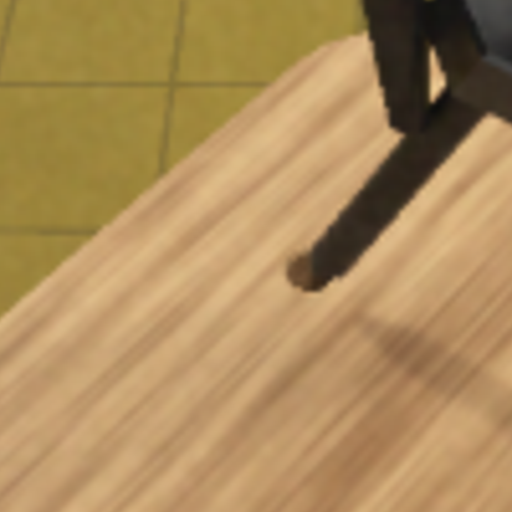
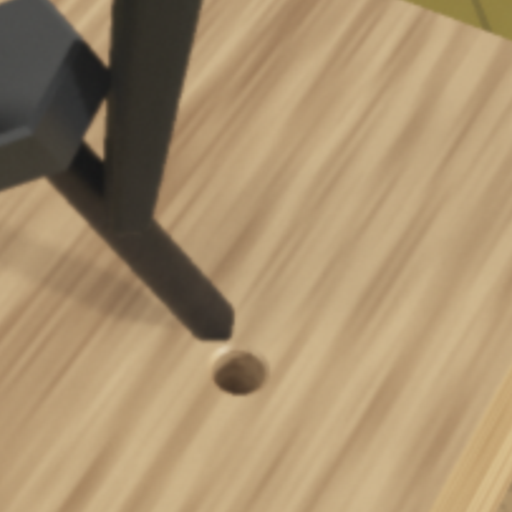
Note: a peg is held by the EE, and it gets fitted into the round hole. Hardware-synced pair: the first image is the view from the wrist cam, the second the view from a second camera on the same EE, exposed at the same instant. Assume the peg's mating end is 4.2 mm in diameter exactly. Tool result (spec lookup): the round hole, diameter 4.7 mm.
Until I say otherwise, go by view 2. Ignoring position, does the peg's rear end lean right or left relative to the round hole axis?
left
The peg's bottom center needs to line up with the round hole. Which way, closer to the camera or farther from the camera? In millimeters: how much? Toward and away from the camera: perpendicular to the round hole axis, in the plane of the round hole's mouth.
closer, 1.9 mm
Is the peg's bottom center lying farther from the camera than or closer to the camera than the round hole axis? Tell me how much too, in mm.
farther, 1.9 mm
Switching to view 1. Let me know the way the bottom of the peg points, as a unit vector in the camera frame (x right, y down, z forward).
[-0.52, 0.61, 0.60]
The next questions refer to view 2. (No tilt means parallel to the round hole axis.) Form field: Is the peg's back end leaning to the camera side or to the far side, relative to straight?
The back end leans 6° to the camera side.
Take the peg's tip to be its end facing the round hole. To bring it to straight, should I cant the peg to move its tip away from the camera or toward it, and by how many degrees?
Tip toward the camera, 6°
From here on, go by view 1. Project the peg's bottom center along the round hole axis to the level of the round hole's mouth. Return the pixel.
(318, 288)
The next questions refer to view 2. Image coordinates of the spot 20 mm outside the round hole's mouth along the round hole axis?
(250, 222)
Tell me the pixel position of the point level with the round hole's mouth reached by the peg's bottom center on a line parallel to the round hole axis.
(224, 350)
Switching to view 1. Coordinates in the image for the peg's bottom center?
(317, 273)
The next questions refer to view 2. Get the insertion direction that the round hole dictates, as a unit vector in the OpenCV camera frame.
[0.05, 0.67, 0.74]
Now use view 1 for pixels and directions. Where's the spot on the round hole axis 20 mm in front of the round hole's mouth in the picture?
(299, 135)
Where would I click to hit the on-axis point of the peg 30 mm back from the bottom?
(477, 87)
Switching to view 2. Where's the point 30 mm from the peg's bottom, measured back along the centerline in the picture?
(49, 142)
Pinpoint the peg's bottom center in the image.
(225, 334)
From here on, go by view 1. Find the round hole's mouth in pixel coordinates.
(310, 270)
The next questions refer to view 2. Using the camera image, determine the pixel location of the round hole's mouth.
(238, 369)
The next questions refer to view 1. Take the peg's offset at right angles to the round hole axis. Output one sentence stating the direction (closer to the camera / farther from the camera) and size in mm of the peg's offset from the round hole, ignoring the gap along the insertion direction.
The peg is 2.2 mm closer to the camera.
